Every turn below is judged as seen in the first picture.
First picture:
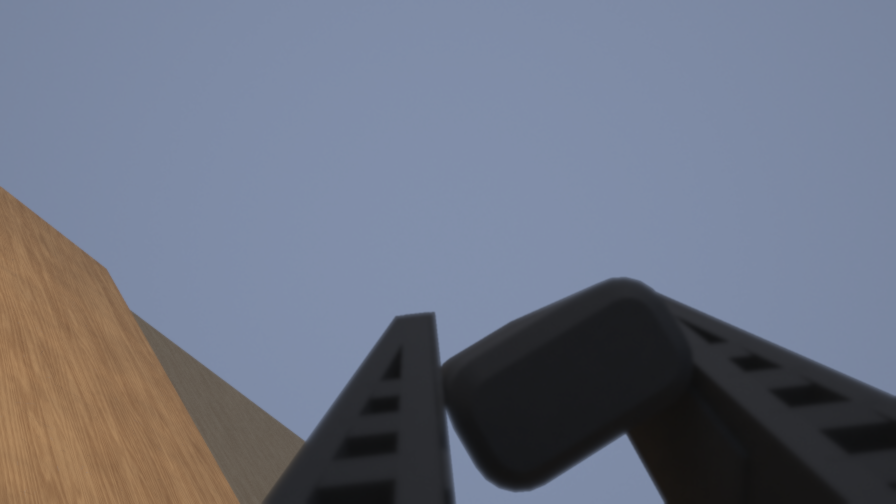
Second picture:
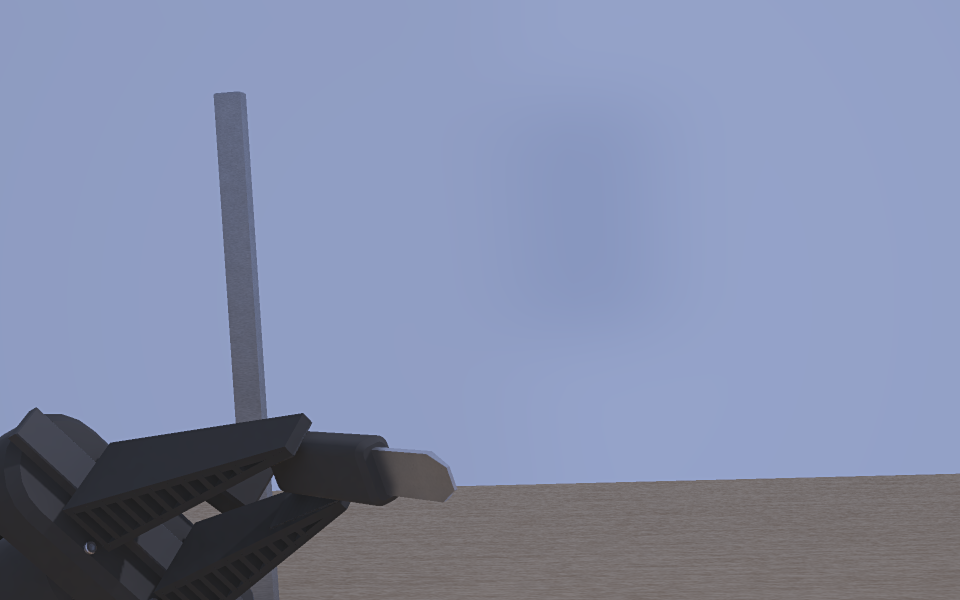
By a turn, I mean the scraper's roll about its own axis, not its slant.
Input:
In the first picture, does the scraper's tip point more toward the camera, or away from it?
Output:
Away
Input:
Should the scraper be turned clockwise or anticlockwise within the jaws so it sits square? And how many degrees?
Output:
Clockwise, 24°
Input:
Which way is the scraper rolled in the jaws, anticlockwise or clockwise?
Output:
Anticlockwise
